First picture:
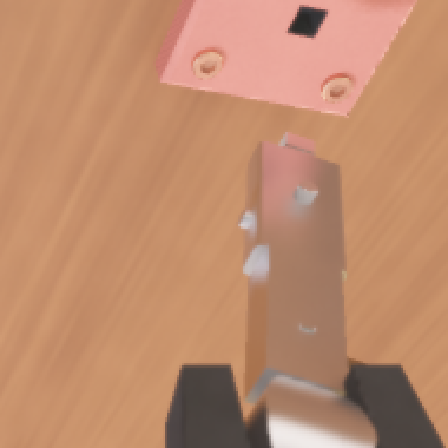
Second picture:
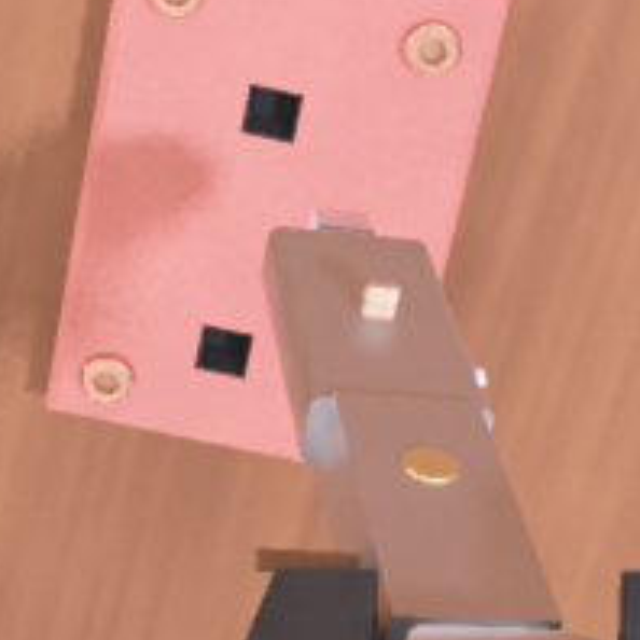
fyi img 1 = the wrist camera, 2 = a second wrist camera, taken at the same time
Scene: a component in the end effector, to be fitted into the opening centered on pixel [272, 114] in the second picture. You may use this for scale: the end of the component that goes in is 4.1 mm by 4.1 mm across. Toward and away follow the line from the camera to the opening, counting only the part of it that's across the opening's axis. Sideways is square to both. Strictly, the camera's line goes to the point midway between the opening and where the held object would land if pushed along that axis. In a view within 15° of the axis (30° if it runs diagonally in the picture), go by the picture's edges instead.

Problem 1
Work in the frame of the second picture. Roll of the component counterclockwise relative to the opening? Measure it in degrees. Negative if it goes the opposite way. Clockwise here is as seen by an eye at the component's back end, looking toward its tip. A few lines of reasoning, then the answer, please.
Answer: Across its tip, its midline runs from (307, 230) to (361, 235)
Matched to the opening, that would run from (307, 229) to (361, 235)
So it's rolled about 1° counterclockwise
So: 1
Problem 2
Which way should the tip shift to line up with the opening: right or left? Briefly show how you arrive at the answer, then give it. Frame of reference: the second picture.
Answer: Tip at (334, 232), opening at (272, 114)
Gap along the axis ≈ 28.8 mm
Pushed straight in, it lands at (371, 94)
Its miss has a component of 88.5 px right
Scale that way ≈ 11.45 px/mm
Offset = 88.5 / 11.45 = 7.7 mm
So: Left
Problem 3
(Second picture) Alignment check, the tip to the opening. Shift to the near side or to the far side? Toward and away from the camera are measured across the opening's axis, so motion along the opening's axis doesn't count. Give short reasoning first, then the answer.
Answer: The second picture: tip at (334, 232), opening at (272, 114)
The first picture: tip at (293, 147), opening at (307, 22)
Let g be the gap along the axis, d the offset away from the second picture's camera, and s the offset to the right in the second picture
s ≈ 7.7 mm
In the second picture it looks 6.5 mm out along the axis: 0.39 g + 0.92 d - 0.05 s = 6.5
In the first picture it looks 14.1 mm out along the axis: 0.59 g - 0.48 d - 0.65 s = 14.1
Solving: g = 28.6 mm, d = -4.6 mm
So: Far side
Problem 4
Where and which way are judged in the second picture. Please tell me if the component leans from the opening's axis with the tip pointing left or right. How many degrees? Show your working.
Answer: Tip at (334, 232)
30 mm back along its center line: (405, 460)
If it were straight, that would be at (278, 443)
The difference has a component of 126.3 px right
At about 16.65 px/mm, that's 126.3 / 16.65 = 7.6 mm
Its back end leans asin(7.6 / 30) = 15° that way, so its tip points left
So: Left, 15°
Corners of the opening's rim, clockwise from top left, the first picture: (301, 6), (327, 11), (313, 37), (287, 32)
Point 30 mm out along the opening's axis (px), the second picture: (214, 261)
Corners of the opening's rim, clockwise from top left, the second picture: (252, 85), (301, 96), (291, 142), (243, 131)
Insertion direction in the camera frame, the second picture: [0.01, -0.36, 0.93]
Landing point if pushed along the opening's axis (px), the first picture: (247, 34)
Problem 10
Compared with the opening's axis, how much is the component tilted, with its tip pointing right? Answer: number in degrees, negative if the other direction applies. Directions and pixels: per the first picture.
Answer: 10
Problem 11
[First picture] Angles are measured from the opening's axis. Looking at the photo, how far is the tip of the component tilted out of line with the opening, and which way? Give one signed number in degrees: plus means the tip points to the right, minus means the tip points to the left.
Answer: 10°
